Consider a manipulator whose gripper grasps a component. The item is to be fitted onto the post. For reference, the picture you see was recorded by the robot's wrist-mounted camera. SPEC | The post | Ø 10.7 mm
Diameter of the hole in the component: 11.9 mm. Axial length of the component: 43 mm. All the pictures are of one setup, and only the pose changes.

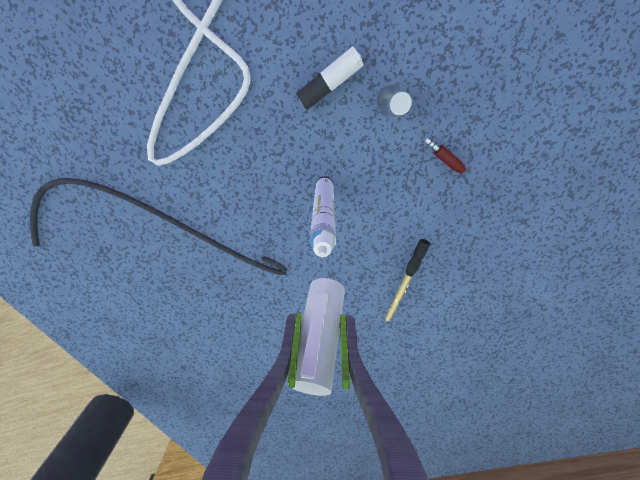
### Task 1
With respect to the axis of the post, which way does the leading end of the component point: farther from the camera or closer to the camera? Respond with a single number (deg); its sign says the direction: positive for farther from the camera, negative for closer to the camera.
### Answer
-19.4
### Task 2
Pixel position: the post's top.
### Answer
(322, 254)
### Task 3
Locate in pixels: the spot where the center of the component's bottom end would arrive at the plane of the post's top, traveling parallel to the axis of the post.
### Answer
(327, 256)
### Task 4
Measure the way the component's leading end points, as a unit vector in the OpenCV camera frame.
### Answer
[0.17, -0.74, 0.65]
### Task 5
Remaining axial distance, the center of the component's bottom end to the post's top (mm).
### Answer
26.4 mm

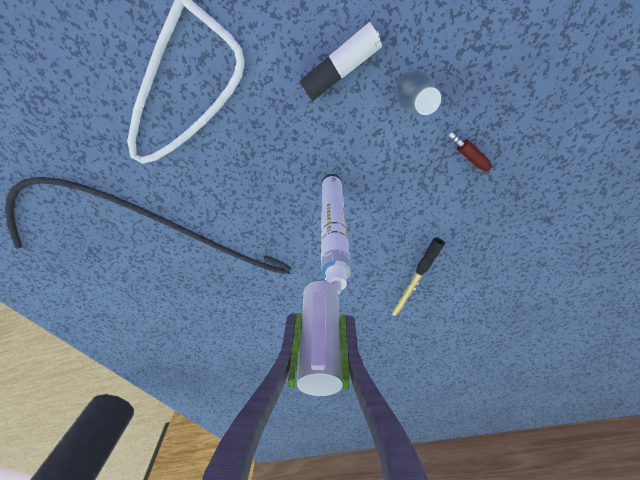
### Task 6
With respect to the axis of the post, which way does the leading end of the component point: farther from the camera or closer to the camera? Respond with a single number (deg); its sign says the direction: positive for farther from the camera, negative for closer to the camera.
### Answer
0.0
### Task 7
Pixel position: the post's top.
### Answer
(337, 292)
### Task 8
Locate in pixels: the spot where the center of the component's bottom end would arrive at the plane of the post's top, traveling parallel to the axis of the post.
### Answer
(320, 289)
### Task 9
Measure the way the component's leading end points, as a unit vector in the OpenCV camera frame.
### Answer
[0.01, -0.60, 0.80]
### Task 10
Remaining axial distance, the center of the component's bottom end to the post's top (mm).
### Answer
1.8 mm

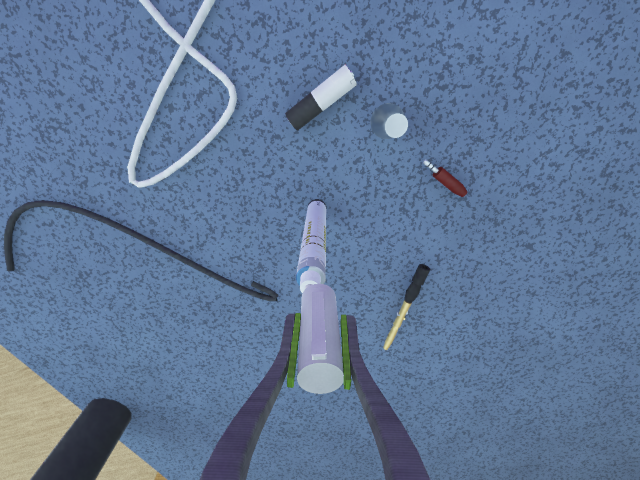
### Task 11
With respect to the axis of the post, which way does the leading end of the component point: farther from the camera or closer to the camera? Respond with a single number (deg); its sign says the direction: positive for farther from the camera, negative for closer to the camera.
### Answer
-0.5
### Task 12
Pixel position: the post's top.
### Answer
(309, 295)
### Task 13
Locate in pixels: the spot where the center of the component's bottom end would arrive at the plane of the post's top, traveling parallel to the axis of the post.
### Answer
(318, 294)
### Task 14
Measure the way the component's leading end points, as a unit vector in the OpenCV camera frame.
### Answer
[-0.02, -0.47, 0.88]
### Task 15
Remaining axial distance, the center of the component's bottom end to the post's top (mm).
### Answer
2.1 mm

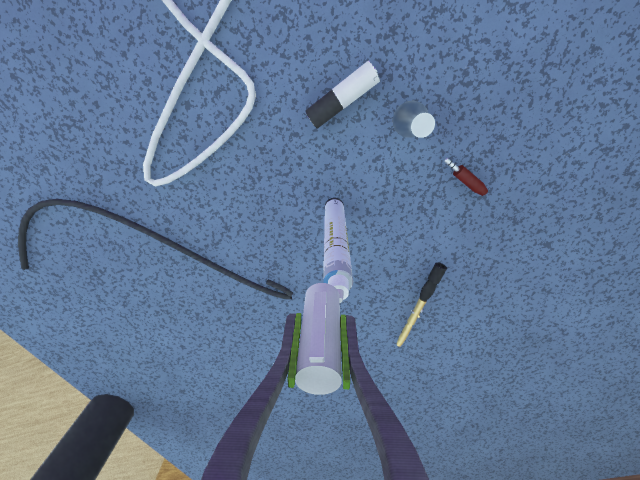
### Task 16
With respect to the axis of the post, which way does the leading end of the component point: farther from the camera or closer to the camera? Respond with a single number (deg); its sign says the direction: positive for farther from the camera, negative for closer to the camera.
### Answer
-1.3
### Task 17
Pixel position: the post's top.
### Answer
(339, 300)
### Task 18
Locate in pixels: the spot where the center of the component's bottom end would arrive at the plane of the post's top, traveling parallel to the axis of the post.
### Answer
(322, 295)
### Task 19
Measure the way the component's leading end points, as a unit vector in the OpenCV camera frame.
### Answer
[0.04, -0.50, 0.86]
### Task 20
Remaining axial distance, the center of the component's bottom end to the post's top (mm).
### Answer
0.4 mm

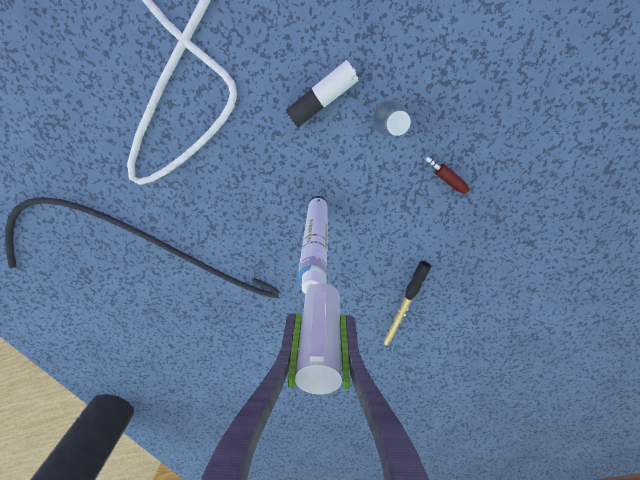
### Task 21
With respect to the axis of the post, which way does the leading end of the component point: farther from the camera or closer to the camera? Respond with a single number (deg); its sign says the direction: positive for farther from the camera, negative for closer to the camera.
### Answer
-1.0
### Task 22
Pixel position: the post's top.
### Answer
(310, 295)
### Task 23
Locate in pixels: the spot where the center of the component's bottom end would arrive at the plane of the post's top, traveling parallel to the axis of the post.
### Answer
(322, 292)
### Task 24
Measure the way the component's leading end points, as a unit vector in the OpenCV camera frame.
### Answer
[0.04, -0.49, 0.87]
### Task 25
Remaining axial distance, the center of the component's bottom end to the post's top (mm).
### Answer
2.3 mm

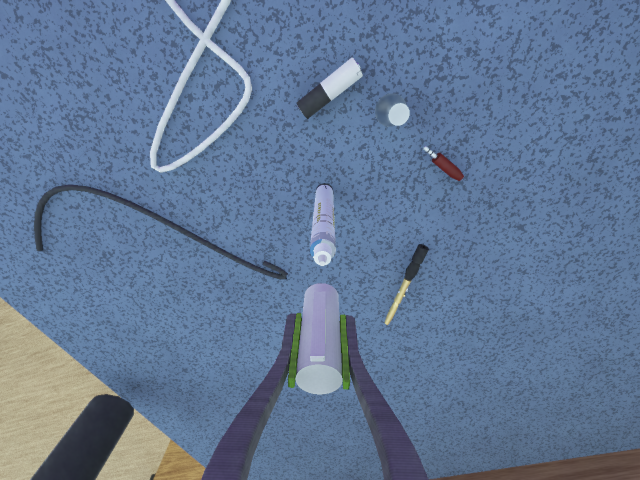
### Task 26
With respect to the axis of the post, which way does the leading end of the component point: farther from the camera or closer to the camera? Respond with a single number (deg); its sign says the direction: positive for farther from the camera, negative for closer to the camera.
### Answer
0.0
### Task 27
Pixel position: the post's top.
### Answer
(322, 263)
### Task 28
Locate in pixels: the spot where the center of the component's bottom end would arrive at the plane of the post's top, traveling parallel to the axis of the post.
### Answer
(322, 263)
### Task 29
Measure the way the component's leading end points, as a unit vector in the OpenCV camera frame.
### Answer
[0.02, -0.49, 0.87]
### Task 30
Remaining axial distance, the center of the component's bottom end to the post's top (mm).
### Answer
27.0 mm

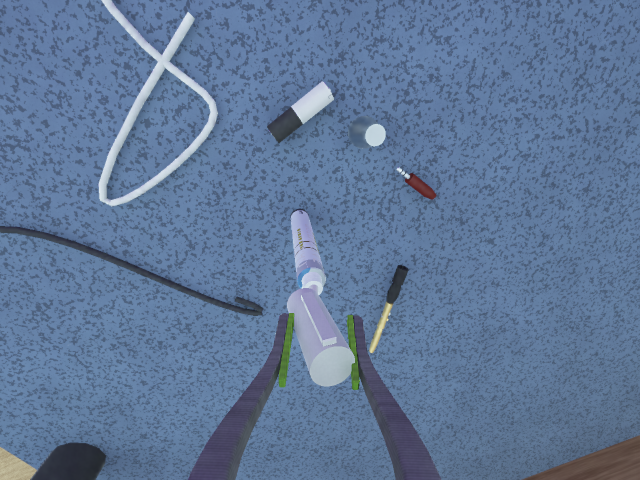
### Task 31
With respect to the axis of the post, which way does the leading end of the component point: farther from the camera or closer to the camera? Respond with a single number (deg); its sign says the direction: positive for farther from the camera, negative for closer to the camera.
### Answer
4.7
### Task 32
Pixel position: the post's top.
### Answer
(314, 295)
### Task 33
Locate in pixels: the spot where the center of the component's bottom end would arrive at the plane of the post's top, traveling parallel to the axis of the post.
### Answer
(302, 295)
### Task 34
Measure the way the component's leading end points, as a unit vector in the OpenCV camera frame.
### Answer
[-0.28, -0.29, 0.91]
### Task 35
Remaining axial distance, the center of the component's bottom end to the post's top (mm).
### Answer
6.0 mm

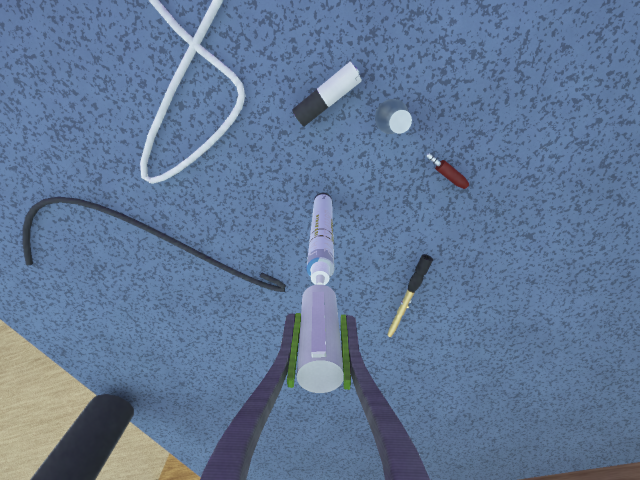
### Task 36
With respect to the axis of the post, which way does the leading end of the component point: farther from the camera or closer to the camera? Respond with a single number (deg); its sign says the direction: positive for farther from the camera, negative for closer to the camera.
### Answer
3.1
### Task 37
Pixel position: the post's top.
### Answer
(319, 284)
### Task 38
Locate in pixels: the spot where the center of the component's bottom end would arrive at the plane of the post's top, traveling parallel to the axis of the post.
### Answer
(319, 281)
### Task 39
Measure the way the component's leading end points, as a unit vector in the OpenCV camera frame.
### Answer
[-0.01, -0.44, 0.90]
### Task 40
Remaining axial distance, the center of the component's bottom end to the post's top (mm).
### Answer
12.4 mm
